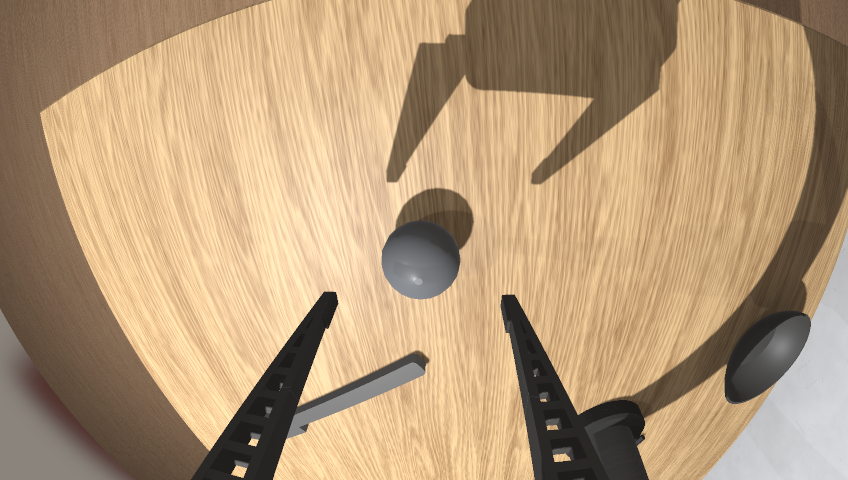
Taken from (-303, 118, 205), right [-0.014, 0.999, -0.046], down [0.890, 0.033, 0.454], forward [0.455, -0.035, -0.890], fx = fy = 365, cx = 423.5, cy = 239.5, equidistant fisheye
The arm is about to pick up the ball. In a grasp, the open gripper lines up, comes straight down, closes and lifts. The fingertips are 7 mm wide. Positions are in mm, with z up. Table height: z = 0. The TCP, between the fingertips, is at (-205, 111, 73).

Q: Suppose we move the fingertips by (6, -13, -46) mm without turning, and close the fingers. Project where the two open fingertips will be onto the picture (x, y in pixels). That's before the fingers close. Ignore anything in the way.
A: (336, 258) and (466, 260)

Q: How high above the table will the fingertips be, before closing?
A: 27 mm

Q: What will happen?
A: It's held firmly, and lifts cleanly.
